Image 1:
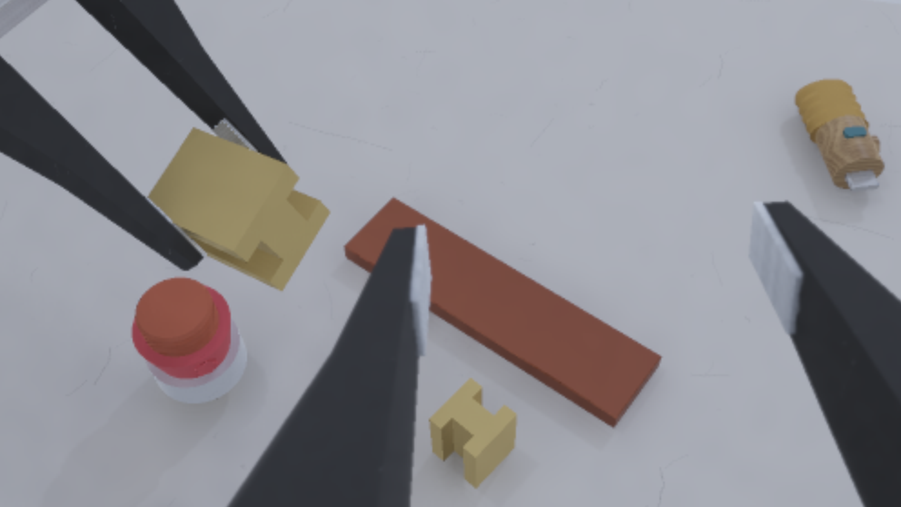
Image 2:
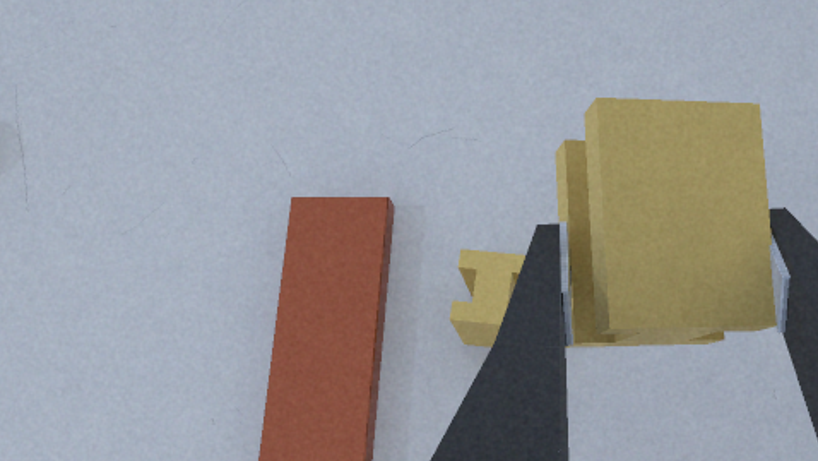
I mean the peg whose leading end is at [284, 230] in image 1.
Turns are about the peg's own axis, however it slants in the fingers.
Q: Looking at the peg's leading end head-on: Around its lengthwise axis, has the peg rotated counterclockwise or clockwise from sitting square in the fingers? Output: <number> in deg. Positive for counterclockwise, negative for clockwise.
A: 16
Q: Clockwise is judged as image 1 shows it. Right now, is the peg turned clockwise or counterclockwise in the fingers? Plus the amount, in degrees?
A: Counterclockwise, 16 degrees
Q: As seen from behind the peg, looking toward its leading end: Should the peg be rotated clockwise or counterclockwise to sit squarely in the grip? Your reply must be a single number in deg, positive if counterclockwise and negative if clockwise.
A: 16
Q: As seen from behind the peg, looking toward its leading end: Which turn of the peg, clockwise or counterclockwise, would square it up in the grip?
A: Counterclockwise
